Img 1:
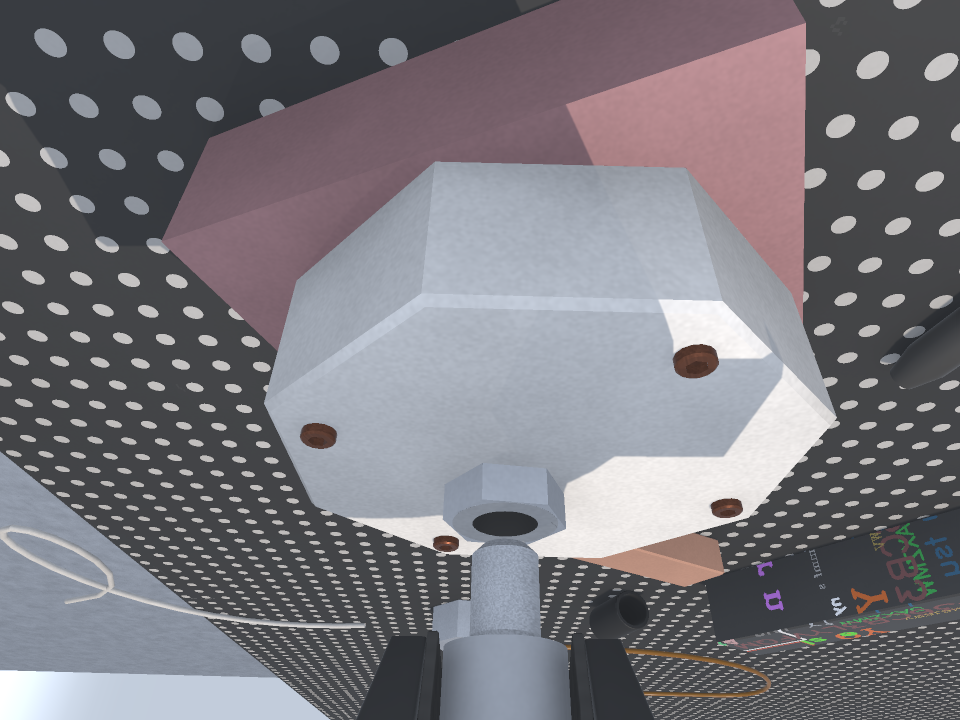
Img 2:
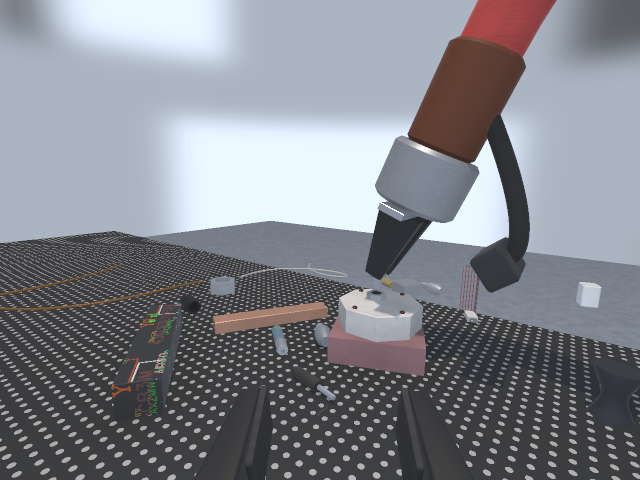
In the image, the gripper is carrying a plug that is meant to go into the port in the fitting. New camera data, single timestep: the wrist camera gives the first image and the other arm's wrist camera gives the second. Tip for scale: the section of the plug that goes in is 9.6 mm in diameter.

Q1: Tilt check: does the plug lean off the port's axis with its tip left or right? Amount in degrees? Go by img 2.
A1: 0°
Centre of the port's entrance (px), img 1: (505, 524)
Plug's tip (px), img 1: (505, 547)
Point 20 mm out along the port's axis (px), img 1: (505, 670)
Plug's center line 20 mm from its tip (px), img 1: (505, 700)
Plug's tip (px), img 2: (376, 289)
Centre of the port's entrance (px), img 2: (376, 292)
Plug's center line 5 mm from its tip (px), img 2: (376, 284)
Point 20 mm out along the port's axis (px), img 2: (377, 272)
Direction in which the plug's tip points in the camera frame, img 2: [-0.02, 0.98, 0.18]
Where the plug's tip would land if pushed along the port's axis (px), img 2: (376, 292)
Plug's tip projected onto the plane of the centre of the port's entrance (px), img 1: (505, 524)
